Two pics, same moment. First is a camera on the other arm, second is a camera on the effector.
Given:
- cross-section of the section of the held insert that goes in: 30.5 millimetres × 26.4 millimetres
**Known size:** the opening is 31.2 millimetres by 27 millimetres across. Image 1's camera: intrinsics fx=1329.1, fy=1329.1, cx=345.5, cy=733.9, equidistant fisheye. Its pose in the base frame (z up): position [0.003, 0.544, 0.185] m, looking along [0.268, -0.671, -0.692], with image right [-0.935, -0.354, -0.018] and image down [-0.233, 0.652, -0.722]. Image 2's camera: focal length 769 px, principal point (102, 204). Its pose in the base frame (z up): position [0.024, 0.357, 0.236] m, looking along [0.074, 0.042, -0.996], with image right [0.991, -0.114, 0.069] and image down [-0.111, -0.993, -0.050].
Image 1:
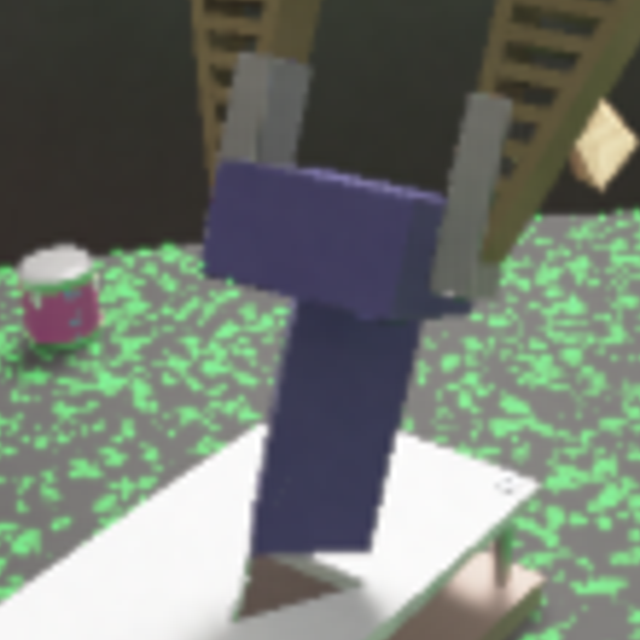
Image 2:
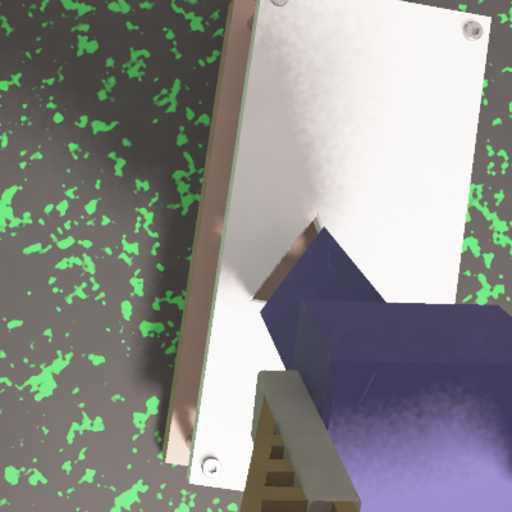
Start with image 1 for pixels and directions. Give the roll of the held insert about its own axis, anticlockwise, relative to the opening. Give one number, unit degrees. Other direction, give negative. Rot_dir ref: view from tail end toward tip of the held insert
+8.0
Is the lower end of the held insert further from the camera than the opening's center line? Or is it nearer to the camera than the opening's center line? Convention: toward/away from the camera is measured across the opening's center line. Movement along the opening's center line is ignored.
Further
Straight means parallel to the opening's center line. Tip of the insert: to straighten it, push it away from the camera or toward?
Away
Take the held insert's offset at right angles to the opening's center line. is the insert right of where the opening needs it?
yes
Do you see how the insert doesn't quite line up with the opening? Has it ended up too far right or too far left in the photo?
It's ended up too far right.
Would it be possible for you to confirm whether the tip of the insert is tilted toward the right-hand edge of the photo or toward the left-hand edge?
It is tilted toward the left-hand edge.
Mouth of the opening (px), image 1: (284, 577)
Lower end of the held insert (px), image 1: (289, 540)
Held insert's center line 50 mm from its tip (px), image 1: (336, 307)
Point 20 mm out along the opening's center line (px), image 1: (279, 499)
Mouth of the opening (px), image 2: (308, 276)
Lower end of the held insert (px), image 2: (316, 284)
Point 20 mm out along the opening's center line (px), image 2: (333, 280)
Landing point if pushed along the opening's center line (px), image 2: (306, 283)
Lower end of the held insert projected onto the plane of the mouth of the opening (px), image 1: (291, 573)
